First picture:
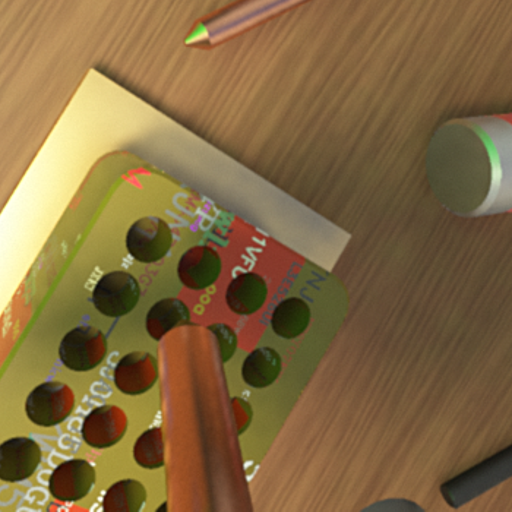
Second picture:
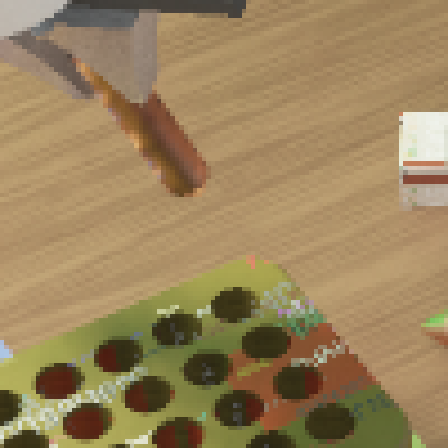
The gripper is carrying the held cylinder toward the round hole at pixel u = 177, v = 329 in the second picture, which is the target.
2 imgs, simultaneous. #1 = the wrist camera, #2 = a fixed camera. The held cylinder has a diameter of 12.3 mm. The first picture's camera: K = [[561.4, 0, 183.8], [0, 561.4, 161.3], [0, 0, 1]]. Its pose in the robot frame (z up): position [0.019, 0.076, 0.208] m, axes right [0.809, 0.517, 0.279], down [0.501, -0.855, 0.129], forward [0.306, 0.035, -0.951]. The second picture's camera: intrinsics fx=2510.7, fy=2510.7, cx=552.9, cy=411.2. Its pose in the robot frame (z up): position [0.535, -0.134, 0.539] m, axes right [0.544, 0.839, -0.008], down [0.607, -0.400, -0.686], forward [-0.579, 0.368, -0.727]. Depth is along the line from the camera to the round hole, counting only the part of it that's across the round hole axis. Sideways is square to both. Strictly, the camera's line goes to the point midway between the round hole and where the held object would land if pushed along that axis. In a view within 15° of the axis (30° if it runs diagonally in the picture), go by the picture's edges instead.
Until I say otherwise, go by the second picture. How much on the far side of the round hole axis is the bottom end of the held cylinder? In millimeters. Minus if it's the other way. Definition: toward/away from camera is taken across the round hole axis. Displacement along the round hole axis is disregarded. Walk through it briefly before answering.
The second picture: leading end at [198, 192], round hole at [177, 329]
The first picture: leading end at [184, 323], round hole at [116, 294]
Let g be the gap along the axis, d the offset away from the second picture's camera, and s the offset to the right in the second picture
s ≈ 11.1 mm
In the second picture it looks 34.4 mm out along the axis: 0.72 g + 0.7 d - 0.01 s = 34.4
In the first picture it looks 11.6 mm out along the axis: 0.39 g - 0.9 d - 0.22 s = 11.6
Solving: g = 44.4 mm, d = 3.6 mm
Final answer: 3.6
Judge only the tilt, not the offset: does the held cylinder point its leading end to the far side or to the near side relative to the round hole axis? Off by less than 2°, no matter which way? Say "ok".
Far side
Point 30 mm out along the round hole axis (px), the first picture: [137, 340]
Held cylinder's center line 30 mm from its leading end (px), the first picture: [202, 454]
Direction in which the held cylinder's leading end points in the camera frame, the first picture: [-0.09, -0.43, 0.90]
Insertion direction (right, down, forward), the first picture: [-0.28, -0.13, 0.95]
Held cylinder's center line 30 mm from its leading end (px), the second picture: [149, 125]
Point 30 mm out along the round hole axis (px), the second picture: [164, 248]
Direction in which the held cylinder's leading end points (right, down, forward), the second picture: [0.29, 0.49, 0.82]
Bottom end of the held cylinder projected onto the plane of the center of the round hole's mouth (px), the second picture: [216, 314]
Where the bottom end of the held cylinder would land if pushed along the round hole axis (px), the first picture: [140, 259]
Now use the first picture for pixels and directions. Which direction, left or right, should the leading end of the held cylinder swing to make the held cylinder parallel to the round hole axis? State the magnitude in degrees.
Left, 17°
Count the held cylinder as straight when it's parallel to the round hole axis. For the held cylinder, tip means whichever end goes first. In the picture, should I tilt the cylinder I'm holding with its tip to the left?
Yes
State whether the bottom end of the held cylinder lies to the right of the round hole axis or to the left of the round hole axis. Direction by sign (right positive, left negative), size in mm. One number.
10.4
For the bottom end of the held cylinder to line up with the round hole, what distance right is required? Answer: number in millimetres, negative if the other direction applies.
-10.4
